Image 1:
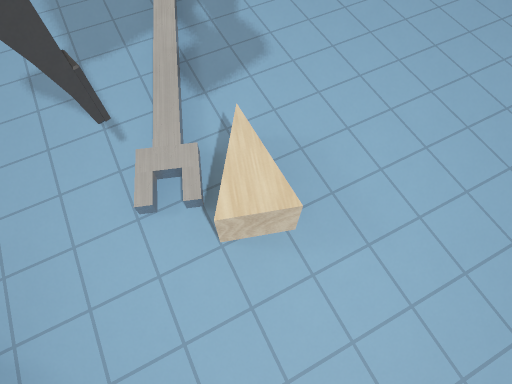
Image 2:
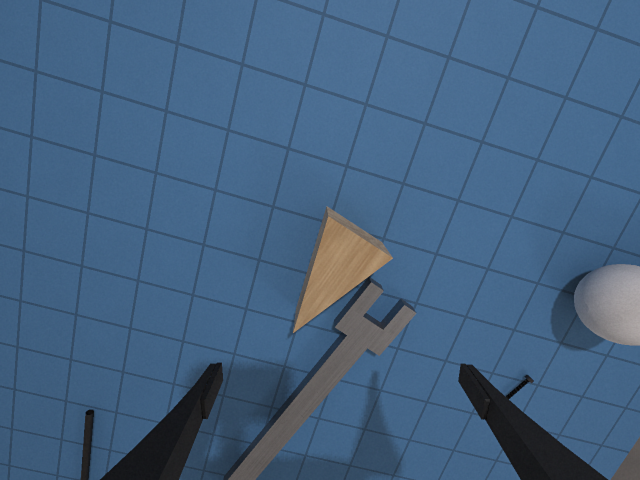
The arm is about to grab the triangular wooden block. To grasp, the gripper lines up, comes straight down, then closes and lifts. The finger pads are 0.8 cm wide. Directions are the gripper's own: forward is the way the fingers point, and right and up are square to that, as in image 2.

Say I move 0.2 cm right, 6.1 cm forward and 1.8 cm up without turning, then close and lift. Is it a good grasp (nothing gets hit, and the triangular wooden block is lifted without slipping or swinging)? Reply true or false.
false
